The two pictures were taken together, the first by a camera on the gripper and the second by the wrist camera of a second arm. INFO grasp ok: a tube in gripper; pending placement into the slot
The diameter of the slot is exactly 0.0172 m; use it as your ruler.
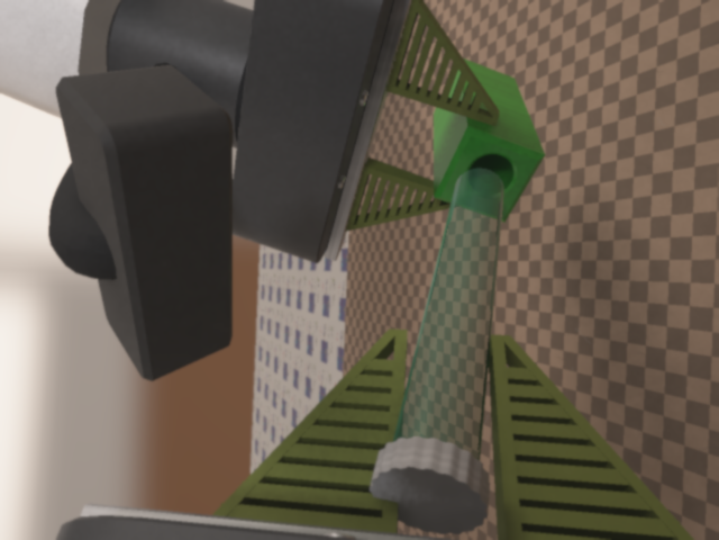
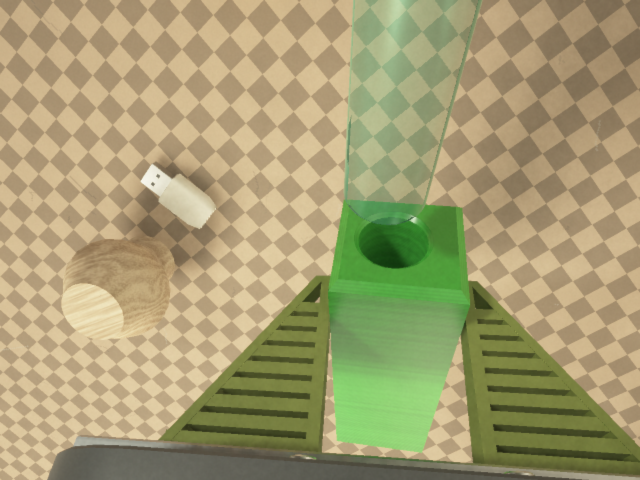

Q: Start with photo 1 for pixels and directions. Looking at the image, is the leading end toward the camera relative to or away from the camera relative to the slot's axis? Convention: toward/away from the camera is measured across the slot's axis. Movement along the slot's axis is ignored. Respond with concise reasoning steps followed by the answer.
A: Photo 1: leading end at (479, 189), slot at (491, 176)
Photo 2: leading end at (384, 194), slot at (393, 238)
Let g be the gap along the axis, d the offset away from photo 1's camera, and s the offset to the right in photo 1
s ≈ -4.8 mm
In photo 1 it looks 3.4 mm out along the axis: 0.46 g + 0.89 d + 0.02 s = 3.4
In photo 2 it looks 8.6 mm out along the axis: 0.69 g + 0.43 d + 0.59 s = 8.6
Solving: g = 20.8 mm, d = -6.8 mm
=> toward
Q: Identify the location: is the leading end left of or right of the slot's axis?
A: left
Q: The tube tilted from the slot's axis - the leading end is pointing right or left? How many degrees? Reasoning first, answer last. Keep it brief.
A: Leading end at (479, 189)
50 mm back along its center line: (464, 277)
If it were straight, that would be at (492, 277)
The difference has a component of 27.0 px left
At about 3.8 px/mm, that's 27.0 / 3.8 = 7.1 mm
Its back end leans asin(7.1 / 50) = 8° that way, so its leading end points right
=> 8 deg right
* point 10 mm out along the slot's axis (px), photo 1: (493, 188)
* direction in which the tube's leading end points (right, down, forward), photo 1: [0.26, -0.59, 0.76]
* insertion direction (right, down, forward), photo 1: [0.11, -0.60, 0.79]
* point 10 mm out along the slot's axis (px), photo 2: (396, 208)
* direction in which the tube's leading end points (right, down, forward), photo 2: [0.01, 0.57, 0.82]
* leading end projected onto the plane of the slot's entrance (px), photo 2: (379, 261)
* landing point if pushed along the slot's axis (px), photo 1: (475, 162)
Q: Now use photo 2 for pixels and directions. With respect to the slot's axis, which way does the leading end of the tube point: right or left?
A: left
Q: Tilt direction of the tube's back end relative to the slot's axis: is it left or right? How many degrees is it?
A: 3 deg right
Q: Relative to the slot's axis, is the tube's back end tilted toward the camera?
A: yes
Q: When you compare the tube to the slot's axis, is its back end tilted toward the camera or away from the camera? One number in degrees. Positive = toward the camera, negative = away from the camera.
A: 8
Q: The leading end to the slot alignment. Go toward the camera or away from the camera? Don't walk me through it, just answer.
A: away
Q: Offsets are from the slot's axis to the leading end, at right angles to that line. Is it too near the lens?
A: Yes
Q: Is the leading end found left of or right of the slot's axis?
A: left
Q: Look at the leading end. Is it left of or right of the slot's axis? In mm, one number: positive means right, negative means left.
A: -2.8
